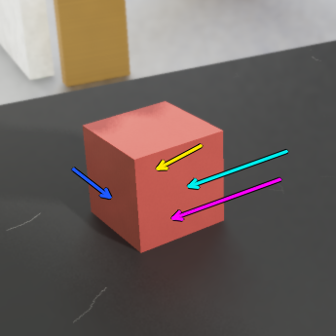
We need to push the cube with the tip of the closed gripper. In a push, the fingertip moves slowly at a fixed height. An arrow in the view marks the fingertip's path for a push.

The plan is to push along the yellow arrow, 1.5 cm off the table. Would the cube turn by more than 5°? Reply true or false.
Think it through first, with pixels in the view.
The push goes from (200, 145) to (158, 168).
In the view, it goes mostly left.
The center of mass is at (153, 173). Projected to the push's height, it's at (154, 184).
The push's line passes above the center of mass.
Pushing left, above the center of mass, turns it counterclockwise.
Answer: true
